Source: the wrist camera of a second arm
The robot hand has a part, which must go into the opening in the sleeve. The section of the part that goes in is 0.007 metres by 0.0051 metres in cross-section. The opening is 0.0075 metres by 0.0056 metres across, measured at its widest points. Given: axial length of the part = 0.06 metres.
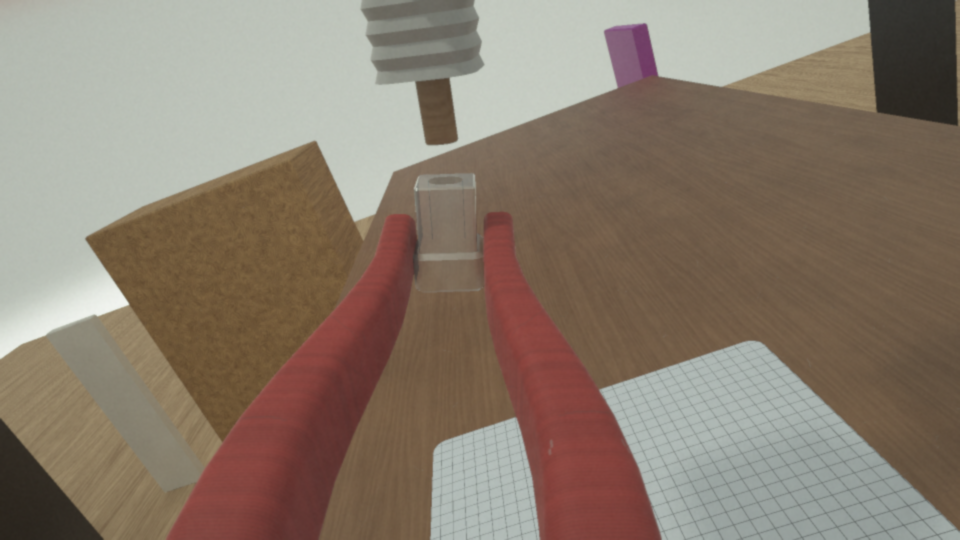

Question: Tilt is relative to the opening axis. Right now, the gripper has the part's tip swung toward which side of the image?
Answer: Right
